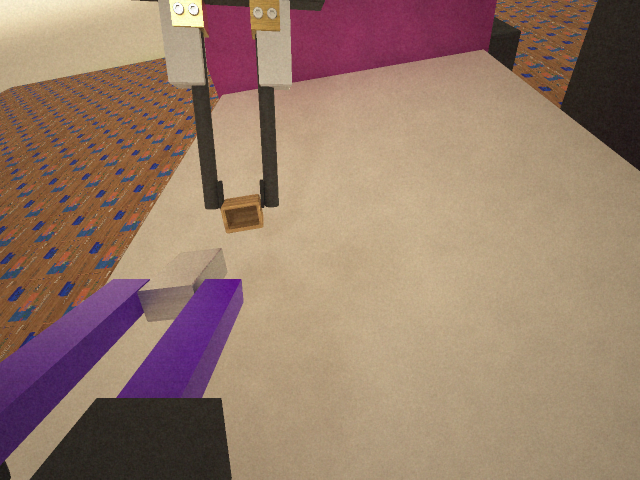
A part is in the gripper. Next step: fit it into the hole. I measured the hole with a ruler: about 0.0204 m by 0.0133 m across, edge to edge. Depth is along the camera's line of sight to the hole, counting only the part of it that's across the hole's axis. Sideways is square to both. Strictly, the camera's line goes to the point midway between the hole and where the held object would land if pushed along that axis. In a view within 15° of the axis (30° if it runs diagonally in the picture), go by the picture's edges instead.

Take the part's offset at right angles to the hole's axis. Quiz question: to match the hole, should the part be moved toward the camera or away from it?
Toward it
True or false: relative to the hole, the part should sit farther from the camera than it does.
False
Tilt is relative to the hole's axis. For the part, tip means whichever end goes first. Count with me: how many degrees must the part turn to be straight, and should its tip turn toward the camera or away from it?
4 degrees, away from the camera.
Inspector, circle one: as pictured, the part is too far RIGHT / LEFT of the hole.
Left
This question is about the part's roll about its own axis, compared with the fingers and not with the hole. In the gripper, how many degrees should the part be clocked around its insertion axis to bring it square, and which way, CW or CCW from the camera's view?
7° CW
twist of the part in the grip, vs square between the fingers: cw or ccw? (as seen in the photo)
ccw
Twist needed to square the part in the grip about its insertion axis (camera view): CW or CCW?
CW
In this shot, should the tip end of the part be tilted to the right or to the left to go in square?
It should be tilted to the left.
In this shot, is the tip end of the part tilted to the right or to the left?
It's tilted to the right.
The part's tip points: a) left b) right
b
